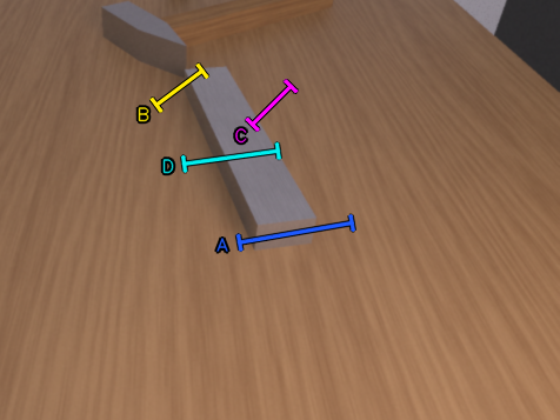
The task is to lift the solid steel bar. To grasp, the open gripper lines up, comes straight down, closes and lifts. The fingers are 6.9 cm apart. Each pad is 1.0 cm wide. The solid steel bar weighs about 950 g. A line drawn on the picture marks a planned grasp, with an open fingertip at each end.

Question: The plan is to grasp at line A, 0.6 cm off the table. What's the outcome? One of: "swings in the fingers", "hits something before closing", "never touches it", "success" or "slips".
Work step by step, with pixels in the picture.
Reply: Open fingertips: [239, 242] and [351, 222]
Way in: clear.
The fingers overlap it by 1.3 cm from their tips.
Width at the pads: 3.3 cm
Once gripped, the pads press on it head-on.
Weight: about 950 g
Center of mass: [237, 142], 9.3 cm horizontally from the middle of where it's gripped
That's more twist than the pads can resist.
Answer: swings in the fingers
